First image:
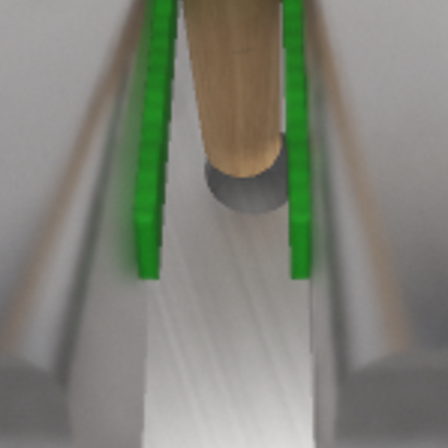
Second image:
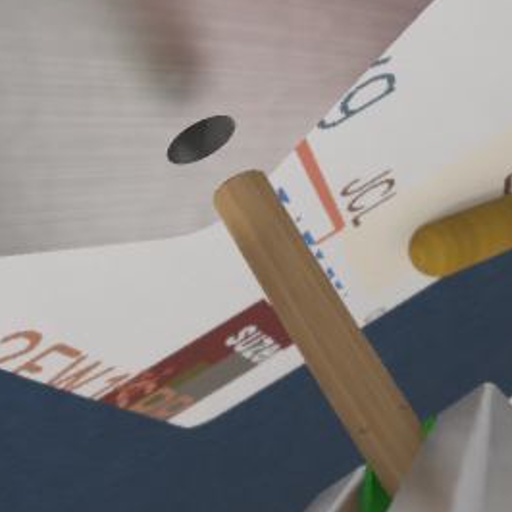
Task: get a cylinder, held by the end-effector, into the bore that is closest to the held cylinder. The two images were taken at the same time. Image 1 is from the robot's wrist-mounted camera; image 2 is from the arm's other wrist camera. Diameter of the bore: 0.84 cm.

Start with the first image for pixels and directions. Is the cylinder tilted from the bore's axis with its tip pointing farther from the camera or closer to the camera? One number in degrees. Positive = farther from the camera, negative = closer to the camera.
0
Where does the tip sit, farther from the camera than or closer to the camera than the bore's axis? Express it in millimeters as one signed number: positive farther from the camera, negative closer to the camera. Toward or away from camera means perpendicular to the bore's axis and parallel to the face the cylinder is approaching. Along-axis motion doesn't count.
0
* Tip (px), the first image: (242, 141)
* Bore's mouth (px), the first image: (253, 168)
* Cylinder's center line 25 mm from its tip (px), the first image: (233, 30)
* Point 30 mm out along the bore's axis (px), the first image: (247, 44)
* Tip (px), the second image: (237, 186)
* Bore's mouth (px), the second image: (201, 140)
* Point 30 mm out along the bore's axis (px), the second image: (342, 378)
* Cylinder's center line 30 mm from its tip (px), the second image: (387, 432)
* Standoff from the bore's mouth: 7 mm
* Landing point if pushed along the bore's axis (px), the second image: (208, 136)
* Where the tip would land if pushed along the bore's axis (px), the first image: (243, 165)
